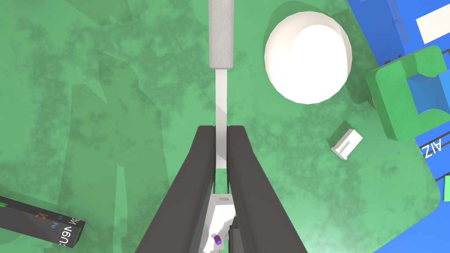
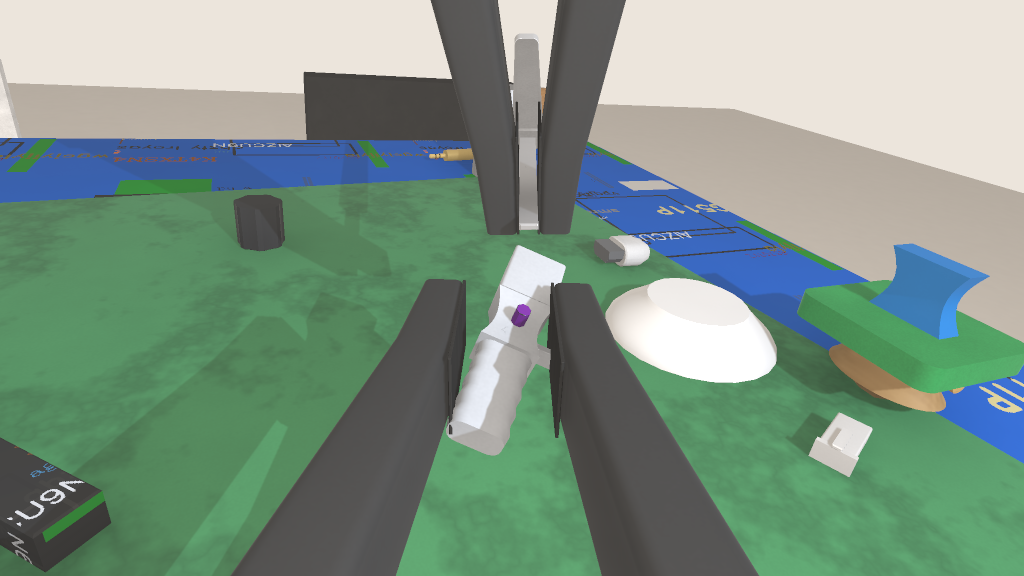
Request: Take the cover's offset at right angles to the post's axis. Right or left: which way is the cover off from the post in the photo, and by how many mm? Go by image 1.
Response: Right, 2 mm
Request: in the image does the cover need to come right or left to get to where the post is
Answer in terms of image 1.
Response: left
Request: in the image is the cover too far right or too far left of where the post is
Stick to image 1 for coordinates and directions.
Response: too far right
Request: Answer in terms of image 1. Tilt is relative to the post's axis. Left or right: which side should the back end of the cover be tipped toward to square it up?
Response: Right
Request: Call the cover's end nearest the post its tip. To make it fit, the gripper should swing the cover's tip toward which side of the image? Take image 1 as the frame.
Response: Left
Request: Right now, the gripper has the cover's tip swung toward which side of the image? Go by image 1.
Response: Right
